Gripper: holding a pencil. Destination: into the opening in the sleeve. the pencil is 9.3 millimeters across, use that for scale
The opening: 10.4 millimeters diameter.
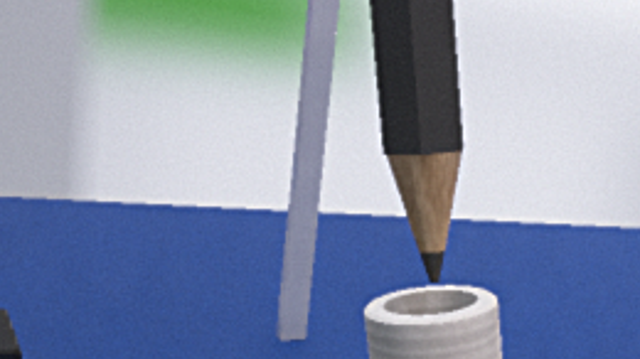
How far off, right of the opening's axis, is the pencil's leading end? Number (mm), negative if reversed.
+0.6
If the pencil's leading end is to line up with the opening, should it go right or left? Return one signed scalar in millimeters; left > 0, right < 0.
+0.6
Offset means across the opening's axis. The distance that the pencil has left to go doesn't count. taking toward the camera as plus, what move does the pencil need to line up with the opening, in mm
-2.2 mm
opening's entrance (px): (430, 302)
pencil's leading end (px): (434, 282)
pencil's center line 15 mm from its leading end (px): (423, 140)
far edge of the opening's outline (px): (429, 290)
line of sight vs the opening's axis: 75°
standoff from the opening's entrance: 2.7 mm
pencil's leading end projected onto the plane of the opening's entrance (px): (436, 306)
